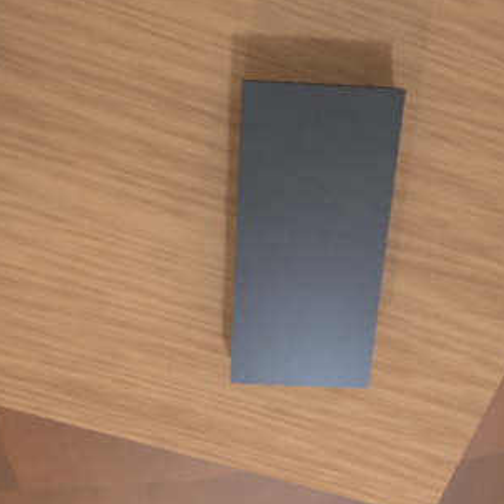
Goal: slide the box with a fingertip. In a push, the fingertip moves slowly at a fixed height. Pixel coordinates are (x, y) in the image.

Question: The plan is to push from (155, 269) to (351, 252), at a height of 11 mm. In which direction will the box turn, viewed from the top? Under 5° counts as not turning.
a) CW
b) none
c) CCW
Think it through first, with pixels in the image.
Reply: In the image, it goes mostly right.
The center of mass is at (308, 241).
The push's line passes below the center of mass.
Pushing right, below the center of mass, turns it counterclockwise.
Answer: c
